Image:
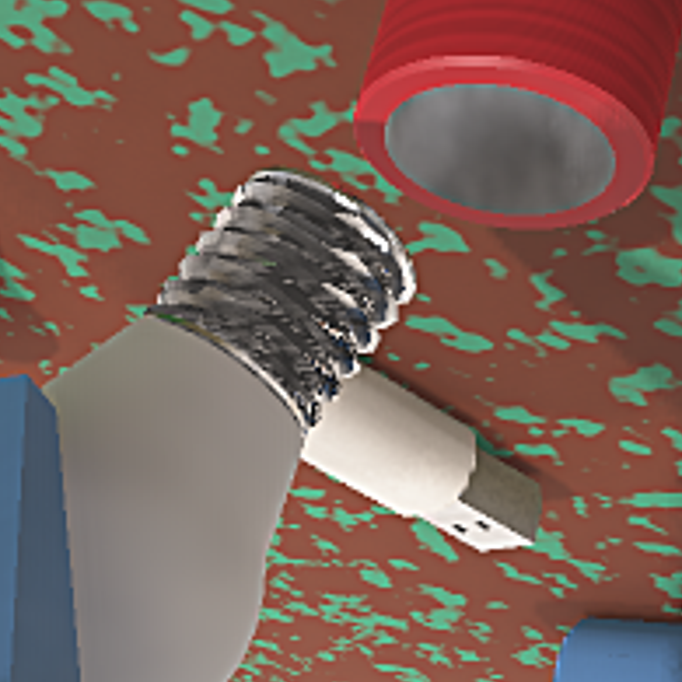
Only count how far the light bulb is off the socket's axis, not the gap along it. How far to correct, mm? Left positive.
-8 mm
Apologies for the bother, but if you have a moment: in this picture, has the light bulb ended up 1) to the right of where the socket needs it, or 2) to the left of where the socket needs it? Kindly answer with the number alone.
2
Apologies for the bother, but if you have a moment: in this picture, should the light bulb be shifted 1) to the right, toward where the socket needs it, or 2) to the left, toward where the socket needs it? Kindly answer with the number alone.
1
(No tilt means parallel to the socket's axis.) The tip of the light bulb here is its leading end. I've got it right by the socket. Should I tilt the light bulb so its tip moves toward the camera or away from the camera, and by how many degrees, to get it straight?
Tip away from the camera, 2°
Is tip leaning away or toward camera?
toward
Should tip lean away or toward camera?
away
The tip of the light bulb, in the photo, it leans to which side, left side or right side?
right
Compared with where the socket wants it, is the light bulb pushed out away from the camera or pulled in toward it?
Pushed out
